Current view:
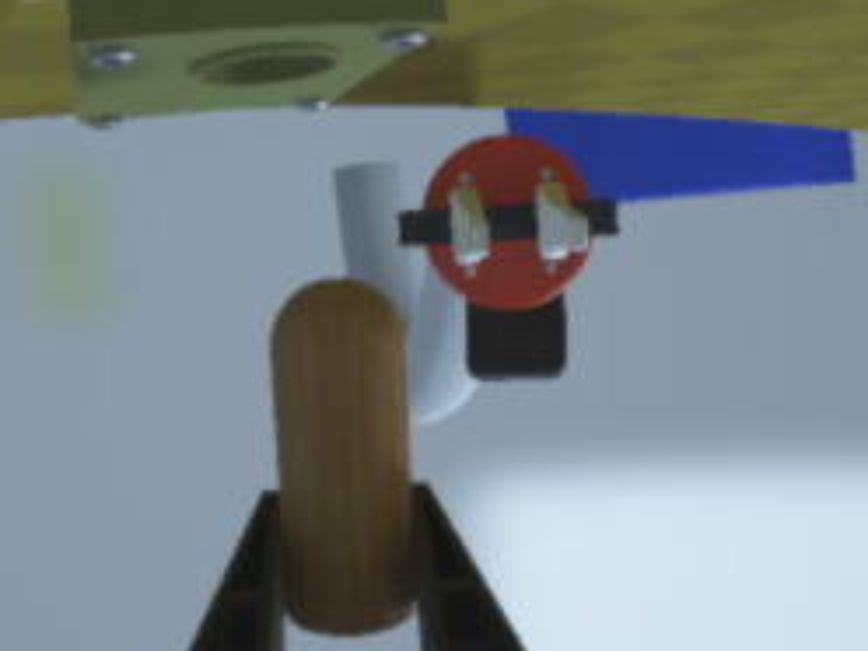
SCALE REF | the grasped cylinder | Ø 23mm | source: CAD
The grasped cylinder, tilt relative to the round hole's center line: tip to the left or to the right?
right

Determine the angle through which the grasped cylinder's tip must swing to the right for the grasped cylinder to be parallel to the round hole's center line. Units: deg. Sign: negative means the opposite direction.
-2.8

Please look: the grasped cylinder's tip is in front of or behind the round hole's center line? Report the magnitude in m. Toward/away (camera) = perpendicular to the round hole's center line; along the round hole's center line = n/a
Can't tell exactly from this view: somewhere between 0.0080 m in front and 0.0040 m behind. I'd look again from closer, or from another side.
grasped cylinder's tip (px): (333, 278)
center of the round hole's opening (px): (267, 70)
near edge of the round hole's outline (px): (264, 55)
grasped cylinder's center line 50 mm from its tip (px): (348, 561)
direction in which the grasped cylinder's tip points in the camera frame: [-0.06, -0.99, -0.10]
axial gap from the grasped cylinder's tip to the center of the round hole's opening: 0.0359 m
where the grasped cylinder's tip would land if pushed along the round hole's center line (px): (309, 68)
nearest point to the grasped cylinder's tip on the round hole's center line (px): (291, 283)
